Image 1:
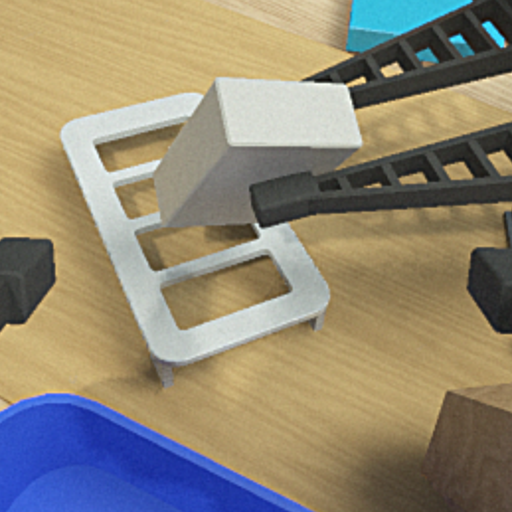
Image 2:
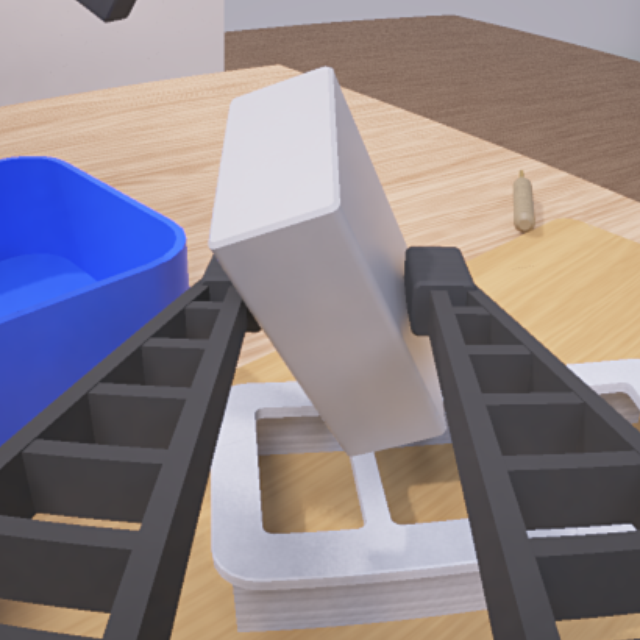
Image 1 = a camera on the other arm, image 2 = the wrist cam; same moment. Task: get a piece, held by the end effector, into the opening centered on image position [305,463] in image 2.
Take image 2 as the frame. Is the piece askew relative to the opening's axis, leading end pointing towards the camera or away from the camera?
away

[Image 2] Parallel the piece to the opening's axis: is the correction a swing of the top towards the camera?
no

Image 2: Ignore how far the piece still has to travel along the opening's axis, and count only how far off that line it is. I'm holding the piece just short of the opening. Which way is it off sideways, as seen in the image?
Right.

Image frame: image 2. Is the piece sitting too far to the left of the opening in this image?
No

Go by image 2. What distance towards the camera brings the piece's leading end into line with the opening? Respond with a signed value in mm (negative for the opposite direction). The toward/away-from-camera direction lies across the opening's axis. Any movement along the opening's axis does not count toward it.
0.0

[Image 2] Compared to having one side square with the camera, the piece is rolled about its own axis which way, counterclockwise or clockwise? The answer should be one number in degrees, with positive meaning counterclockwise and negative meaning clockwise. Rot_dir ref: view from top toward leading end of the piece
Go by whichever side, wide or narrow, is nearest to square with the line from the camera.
-16

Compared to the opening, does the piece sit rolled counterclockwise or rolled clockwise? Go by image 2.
clockwise

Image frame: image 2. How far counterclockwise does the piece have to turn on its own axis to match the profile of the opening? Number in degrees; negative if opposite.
8

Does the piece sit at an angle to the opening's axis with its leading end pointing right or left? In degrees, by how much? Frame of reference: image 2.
22° right

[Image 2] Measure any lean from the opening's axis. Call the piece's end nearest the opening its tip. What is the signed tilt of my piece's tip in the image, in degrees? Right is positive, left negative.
22°
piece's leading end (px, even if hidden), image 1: (215, 197)
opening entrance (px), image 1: (226, 287)
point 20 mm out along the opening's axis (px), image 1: (227, 247)
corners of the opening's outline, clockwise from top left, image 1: (157, 284), (268, 247), (294, 291), (179, 332)
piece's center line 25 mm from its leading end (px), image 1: (248, 161)
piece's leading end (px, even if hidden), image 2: (388, 365)
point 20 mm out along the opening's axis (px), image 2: (306, 384)
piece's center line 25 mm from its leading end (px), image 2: (341, 274)
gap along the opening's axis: 25.4 mm
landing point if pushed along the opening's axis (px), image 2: (379, 467)
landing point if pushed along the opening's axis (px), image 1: (215, 251)

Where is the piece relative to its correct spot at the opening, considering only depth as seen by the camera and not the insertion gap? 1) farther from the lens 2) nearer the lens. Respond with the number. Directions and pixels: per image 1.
1
